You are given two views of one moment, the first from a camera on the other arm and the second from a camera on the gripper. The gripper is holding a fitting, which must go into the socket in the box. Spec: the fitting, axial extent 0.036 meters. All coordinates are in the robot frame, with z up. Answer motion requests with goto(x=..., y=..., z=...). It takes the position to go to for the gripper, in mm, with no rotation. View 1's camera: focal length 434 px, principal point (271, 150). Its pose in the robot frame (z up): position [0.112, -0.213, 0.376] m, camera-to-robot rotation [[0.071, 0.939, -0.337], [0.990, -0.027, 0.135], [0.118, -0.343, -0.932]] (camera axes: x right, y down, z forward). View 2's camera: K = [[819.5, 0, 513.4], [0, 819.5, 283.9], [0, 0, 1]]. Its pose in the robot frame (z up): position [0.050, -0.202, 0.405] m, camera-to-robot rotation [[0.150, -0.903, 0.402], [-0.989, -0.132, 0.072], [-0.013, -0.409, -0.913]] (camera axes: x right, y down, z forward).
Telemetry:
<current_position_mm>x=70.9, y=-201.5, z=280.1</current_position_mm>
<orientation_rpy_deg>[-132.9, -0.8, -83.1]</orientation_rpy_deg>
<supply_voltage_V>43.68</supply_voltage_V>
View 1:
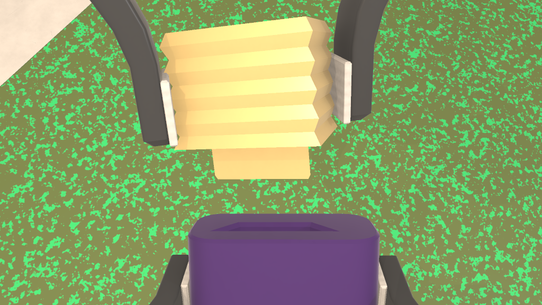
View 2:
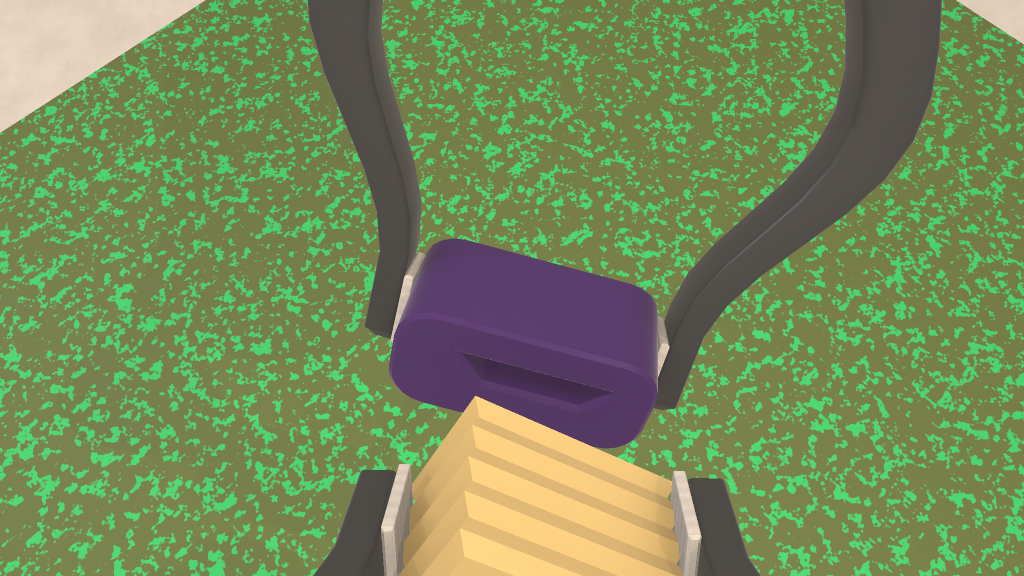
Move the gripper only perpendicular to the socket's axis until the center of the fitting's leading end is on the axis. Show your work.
Now at x=70.9, y=-201.5, z=280.1
Move by x=-0.7, y=2.8, z=-1.2
x: 70.9 - 0.7 = 70.2
y: -201.5 + 2.8 = -198.7
z: 280.1 - 1.2 = 278.9
Final answer: goto(x=70.2, y=-198.7, z=278.9)
